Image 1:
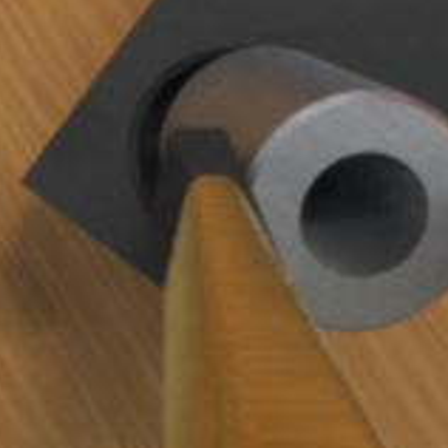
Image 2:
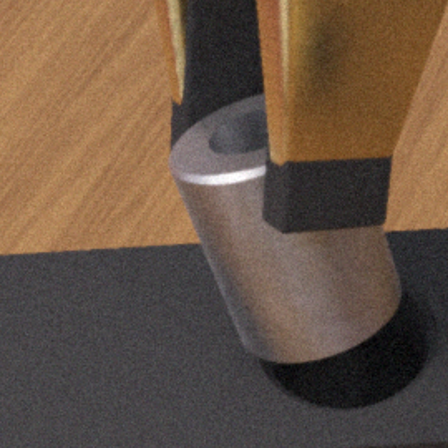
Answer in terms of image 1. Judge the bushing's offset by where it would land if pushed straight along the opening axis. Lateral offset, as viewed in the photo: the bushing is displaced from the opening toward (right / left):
Right
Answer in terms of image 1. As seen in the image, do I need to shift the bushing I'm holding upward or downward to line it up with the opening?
downward
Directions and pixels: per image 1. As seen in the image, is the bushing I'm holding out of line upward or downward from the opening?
upward
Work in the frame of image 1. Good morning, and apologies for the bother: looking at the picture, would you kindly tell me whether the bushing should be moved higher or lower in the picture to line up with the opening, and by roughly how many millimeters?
Lower, by 2.2 mm
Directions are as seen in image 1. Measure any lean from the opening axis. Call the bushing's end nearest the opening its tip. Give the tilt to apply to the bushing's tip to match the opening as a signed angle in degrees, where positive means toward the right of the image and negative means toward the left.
+22°
